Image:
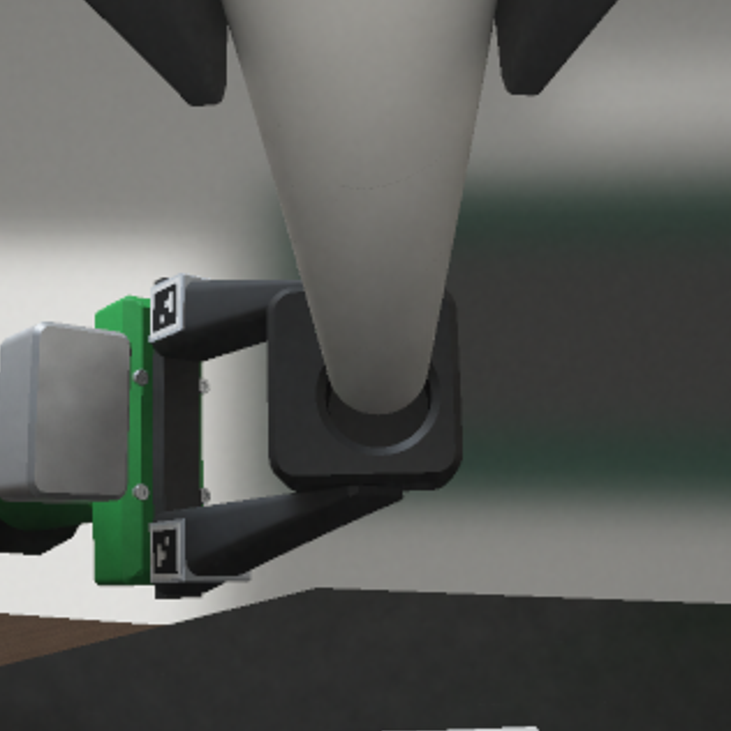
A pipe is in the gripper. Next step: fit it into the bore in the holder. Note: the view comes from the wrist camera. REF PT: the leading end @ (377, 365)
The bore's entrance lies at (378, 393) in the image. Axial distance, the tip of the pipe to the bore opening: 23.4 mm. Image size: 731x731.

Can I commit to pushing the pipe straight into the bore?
Yes. It's lined up and straight, so guide it straight in.
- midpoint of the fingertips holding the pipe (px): (360, 3)
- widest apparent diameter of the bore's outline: 107 px
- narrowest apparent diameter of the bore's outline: 103 px
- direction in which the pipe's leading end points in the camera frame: [0.07, 0.01, 1.00]
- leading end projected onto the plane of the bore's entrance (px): (378, 390)
